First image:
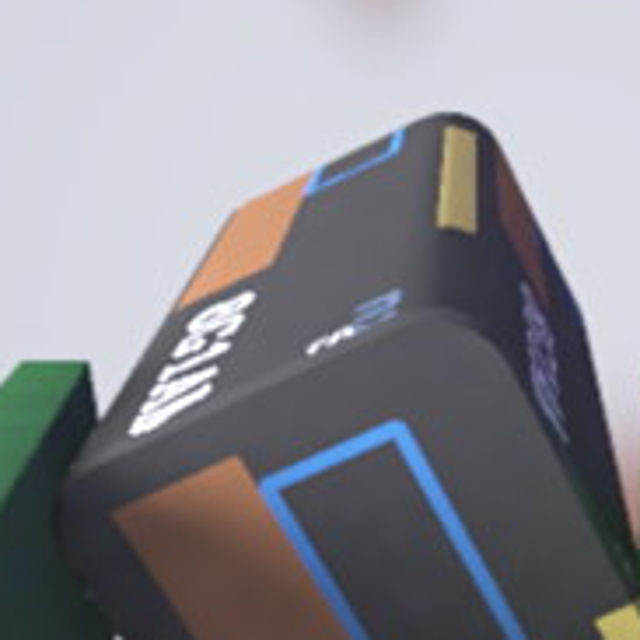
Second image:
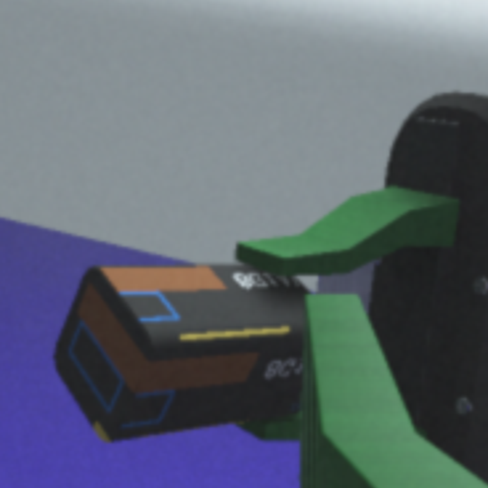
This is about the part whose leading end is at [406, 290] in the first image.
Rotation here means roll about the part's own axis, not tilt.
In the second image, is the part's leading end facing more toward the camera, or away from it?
Toward
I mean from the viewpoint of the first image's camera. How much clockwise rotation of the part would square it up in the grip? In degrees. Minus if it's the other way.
+25
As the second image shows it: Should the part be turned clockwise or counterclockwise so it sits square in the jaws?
Counterclockwise
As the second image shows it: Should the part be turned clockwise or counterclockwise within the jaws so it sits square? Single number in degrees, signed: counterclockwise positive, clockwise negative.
+25
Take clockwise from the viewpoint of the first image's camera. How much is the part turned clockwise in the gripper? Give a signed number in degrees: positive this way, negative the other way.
-25
